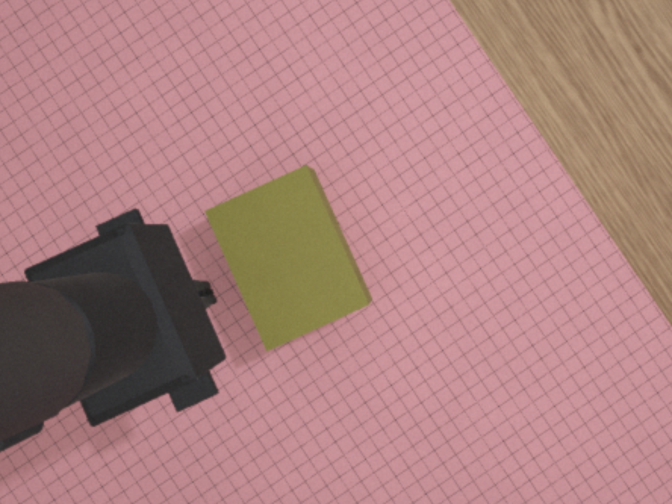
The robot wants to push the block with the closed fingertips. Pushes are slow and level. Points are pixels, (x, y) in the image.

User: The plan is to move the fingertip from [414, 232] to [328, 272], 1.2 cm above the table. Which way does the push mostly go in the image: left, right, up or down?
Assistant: left

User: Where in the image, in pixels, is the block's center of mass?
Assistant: [291, 256]

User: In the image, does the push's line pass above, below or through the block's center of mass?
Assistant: Below it

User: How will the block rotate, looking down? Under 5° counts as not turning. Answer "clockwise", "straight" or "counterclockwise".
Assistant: clockwise
